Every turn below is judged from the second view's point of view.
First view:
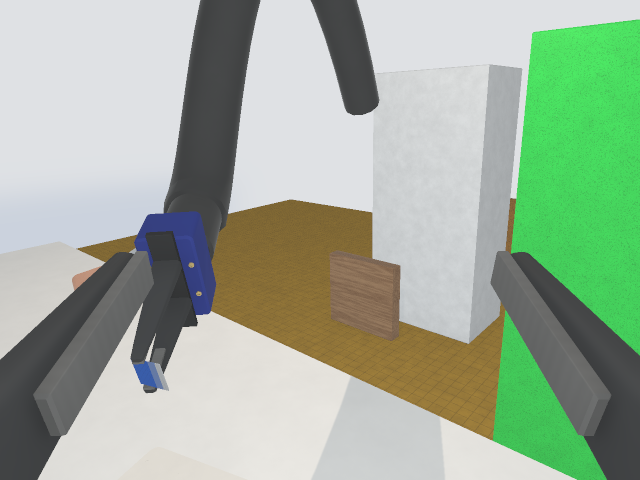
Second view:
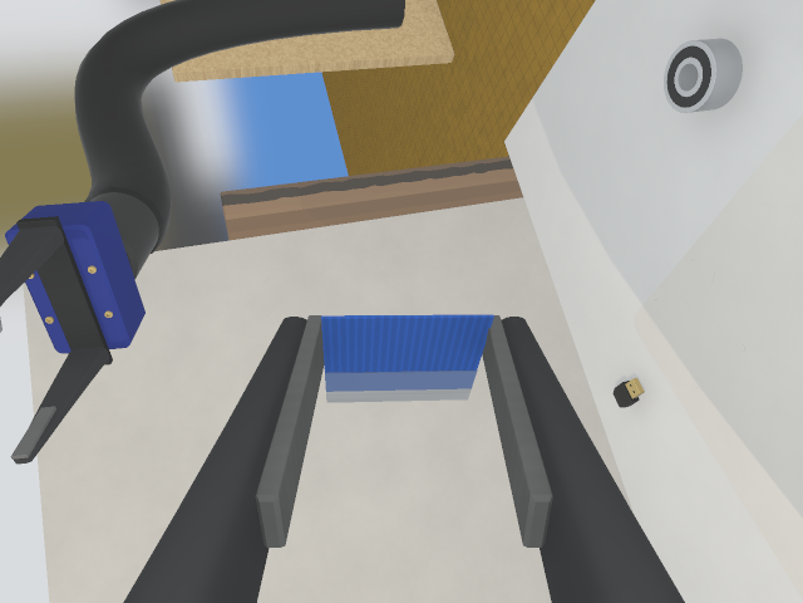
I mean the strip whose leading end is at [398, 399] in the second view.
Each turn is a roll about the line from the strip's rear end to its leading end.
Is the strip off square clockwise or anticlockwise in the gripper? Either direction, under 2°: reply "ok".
anticlockwise
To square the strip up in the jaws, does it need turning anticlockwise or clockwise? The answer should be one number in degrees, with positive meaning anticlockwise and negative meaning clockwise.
-4
